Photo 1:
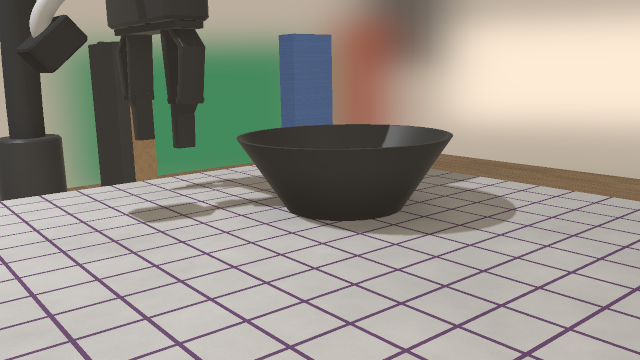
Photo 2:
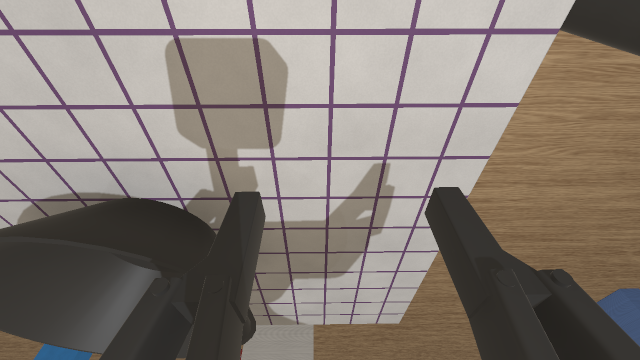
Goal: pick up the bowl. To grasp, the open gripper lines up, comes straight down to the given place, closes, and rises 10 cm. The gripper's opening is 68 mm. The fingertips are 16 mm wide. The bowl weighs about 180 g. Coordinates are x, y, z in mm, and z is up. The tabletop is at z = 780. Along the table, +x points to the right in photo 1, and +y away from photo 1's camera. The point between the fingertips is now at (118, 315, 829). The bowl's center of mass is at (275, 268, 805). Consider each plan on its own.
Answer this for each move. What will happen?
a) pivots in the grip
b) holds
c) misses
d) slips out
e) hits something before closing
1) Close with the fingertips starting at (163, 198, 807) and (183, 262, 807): e
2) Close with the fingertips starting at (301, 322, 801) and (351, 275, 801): e
